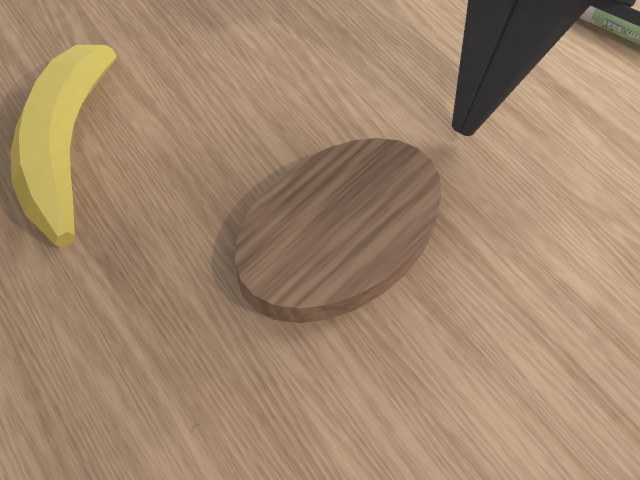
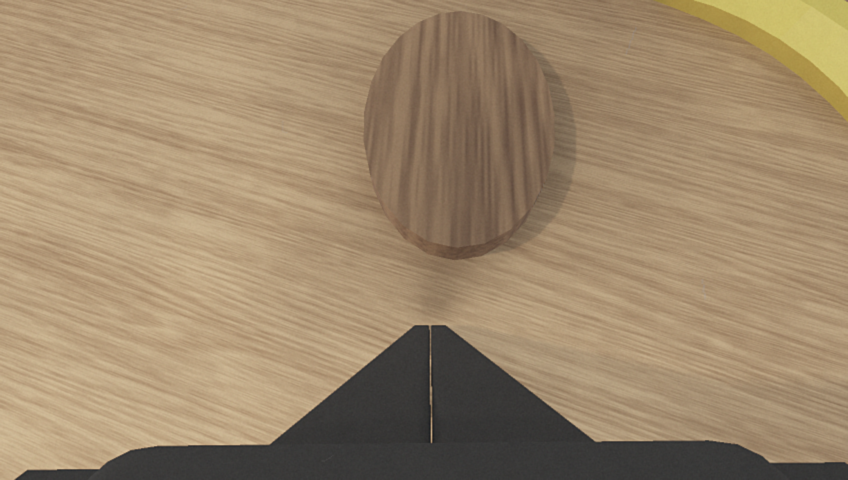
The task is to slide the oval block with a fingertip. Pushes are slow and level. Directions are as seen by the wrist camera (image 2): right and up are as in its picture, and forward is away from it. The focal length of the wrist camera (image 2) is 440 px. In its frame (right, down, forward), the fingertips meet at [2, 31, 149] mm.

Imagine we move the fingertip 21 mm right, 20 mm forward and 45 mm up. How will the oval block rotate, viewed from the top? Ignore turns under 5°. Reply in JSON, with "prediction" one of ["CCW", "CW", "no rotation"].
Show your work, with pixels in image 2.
The push goes from [430, 330] to [484, 203].
In image 2, it goes mostly up.
The center of mass is at [457, 122].
The push's line passes right of the center of mass.
Pushing up, right of the center of mass, turns it counterclockwise.
Answer: {"prediction": "CCW"}

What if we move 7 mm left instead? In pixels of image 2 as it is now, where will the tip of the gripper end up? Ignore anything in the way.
[410, 330]
